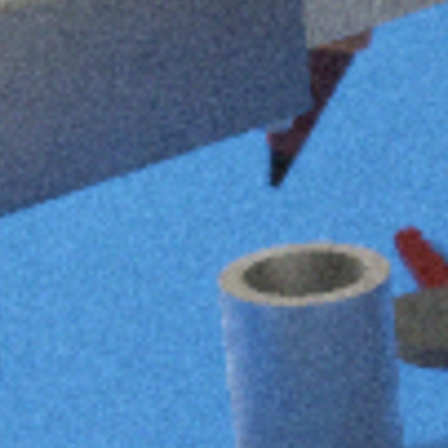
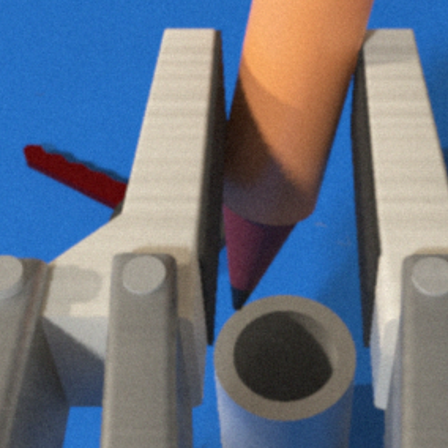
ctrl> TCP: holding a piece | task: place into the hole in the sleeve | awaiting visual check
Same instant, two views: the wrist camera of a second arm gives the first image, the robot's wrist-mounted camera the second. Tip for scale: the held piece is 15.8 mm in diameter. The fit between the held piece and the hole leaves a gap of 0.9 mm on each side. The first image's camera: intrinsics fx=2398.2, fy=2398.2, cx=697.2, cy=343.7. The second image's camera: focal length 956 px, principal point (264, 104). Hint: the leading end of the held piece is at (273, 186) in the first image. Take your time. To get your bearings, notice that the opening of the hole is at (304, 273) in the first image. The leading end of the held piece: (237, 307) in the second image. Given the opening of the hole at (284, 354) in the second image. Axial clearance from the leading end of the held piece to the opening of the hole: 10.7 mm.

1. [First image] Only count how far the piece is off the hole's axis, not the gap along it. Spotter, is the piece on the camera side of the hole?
No
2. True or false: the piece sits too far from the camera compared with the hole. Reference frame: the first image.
True
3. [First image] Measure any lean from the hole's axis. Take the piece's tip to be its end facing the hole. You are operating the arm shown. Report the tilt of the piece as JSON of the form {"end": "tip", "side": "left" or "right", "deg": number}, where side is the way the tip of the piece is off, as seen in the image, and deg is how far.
{"end": "tip", "side": "left", "deg": 19}
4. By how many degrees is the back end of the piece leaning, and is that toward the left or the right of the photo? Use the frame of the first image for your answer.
19°, toward the right.
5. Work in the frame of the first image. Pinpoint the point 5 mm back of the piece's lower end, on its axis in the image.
(282, 153)
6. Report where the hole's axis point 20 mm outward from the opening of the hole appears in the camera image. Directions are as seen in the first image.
(292, 137)
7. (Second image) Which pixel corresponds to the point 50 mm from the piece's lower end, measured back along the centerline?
(303, 37)
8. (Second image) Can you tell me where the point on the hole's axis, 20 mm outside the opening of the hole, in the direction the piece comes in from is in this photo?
(284, 285)
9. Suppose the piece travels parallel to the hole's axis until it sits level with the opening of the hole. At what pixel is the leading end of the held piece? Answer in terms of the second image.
(239, 343)
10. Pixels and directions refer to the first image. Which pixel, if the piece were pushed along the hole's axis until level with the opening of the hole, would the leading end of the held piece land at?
(280, 256)
